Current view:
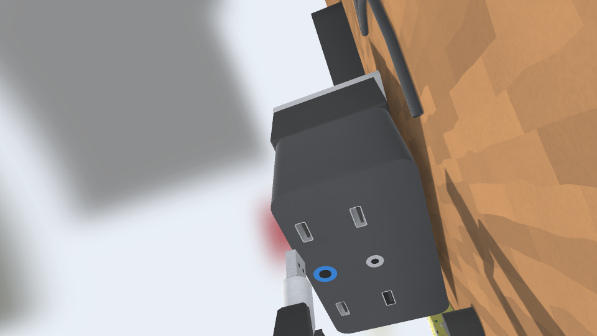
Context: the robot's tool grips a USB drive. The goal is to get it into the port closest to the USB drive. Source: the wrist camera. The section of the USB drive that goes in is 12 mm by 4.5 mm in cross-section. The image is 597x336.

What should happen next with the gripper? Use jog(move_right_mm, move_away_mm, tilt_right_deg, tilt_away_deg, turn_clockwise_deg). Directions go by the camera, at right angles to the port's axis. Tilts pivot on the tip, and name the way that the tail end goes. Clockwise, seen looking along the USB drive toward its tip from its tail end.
jog(4.3, 7.1, -3, -11, 0)

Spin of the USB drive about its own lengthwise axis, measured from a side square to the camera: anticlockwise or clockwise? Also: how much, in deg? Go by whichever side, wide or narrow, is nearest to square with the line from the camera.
19 degrees anticlockwise

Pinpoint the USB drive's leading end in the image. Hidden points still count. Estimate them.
(295, 256)

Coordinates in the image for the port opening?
(304, 232)

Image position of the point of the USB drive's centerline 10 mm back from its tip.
(296, 278)

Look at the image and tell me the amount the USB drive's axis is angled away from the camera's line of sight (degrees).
59

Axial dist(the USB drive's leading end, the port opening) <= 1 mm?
no

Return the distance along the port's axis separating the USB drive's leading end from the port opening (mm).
22

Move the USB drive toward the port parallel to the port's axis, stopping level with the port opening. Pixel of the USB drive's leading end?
(295, 221)
